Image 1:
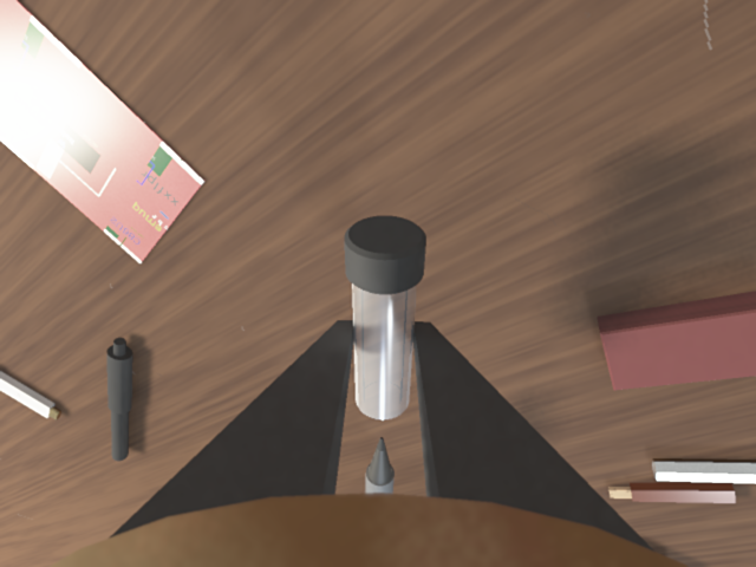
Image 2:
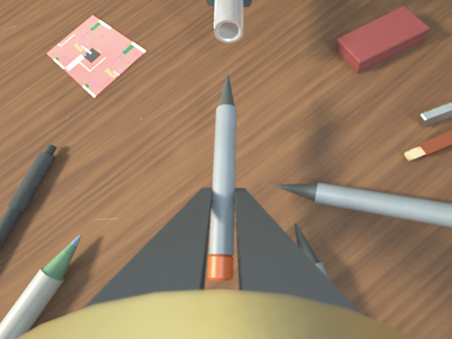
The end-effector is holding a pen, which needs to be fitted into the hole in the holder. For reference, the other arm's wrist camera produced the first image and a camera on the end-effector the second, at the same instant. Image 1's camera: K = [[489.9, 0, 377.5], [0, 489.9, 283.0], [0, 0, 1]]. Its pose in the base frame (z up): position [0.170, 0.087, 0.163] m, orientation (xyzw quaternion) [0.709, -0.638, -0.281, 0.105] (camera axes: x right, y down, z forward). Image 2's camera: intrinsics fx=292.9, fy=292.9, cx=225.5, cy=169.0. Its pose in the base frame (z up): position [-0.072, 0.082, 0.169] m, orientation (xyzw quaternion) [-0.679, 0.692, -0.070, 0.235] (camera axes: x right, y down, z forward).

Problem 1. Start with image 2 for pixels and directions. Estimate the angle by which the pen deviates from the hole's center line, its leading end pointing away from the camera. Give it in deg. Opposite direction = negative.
-1
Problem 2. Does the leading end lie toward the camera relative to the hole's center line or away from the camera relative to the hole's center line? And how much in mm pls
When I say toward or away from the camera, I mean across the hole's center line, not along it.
away, 4.1 mm
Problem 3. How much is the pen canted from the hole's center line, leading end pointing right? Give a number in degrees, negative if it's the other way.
1
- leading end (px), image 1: (381, 438)
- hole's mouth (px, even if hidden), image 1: (382, 397)
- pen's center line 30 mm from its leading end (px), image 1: (379, 486)
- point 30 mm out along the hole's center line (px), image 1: (381, 456)
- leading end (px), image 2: (227, 75)
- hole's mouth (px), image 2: (228, 31)
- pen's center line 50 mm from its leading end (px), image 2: (224, 164)
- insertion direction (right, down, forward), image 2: [0.01, -0.94, 0.35]
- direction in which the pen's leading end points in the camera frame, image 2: [0.03, -0.94, 0.34]
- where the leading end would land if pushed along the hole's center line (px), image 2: (228, 37)
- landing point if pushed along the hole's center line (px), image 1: (382, 387)
